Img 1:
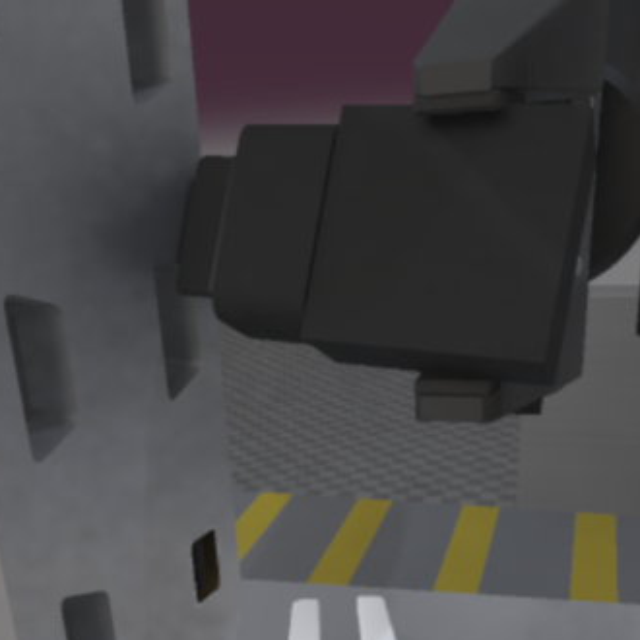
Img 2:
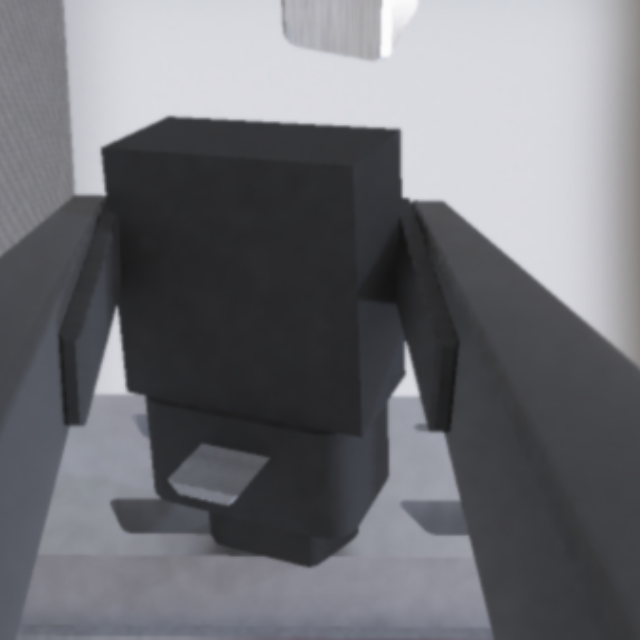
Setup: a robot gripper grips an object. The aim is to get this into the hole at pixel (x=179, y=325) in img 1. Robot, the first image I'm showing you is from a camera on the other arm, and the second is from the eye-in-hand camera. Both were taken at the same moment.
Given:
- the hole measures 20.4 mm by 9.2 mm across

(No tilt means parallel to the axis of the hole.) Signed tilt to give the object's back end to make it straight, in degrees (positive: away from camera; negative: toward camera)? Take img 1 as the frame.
-6.3°
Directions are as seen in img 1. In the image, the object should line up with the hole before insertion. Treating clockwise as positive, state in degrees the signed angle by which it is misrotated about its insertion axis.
+26.4°
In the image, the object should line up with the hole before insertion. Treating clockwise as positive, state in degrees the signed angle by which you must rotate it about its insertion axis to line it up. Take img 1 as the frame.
-26.4°
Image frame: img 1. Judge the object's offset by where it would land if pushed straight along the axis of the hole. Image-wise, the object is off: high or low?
High
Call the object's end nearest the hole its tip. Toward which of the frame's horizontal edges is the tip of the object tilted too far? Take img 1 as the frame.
Toward the top edge
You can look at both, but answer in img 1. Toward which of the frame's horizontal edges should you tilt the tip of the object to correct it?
Toward the bottom edge
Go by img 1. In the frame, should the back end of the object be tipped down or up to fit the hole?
up
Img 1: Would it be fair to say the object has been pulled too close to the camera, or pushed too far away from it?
pushed
